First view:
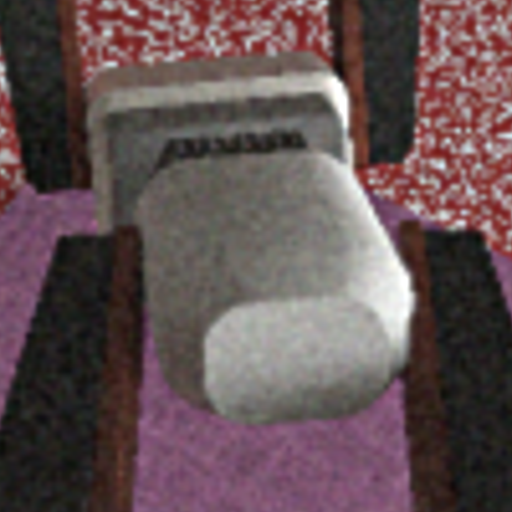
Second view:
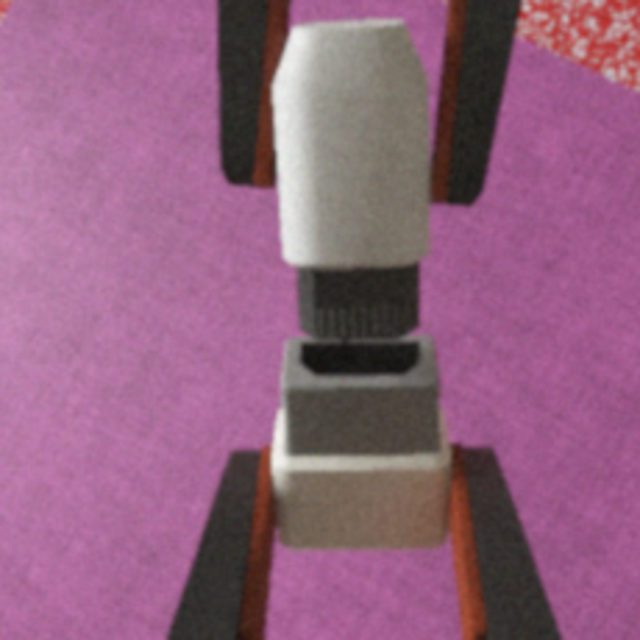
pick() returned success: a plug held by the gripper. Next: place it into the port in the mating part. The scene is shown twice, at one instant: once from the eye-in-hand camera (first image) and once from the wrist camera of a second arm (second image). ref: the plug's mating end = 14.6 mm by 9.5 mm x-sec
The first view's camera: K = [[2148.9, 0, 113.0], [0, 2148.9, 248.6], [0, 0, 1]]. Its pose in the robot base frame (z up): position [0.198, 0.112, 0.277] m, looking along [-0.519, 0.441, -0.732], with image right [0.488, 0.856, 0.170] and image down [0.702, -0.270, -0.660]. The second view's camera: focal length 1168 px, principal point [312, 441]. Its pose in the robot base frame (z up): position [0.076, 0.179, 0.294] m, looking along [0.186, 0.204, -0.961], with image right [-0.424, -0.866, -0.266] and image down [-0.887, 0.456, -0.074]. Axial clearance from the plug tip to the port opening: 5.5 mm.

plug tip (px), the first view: [236, 190]
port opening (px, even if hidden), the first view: [233, 209]
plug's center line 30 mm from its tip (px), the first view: [287, 333]
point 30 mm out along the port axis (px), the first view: [270, 312]
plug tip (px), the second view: [359, 327]
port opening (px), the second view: [360, 358]
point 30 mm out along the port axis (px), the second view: [356, 117]
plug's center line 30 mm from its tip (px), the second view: [350, 69]
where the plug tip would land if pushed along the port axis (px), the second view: [360, 368]
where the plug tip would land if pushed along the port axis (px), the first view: [230, 175]
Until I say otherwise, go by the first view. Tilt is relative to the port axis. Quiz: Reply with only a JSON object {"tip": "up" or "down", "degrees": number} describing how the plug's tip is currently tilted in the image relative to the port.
{"tip": "up", "degrees": 5.3}
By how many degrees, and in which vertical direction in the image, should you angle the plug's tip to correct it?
5.3° down
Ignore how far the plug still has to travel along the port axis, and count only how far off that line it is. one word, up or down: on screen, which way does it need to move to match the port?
down
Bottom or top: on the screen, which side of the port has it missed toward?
top
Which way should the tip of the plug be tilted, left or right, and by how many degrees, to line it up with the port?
Right, 1.5 degrees
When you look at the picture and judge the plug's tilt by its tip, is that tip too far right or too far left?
The tip is too far left.
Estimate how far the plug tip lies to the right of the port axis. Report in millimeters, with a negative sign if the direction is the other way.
-0.3
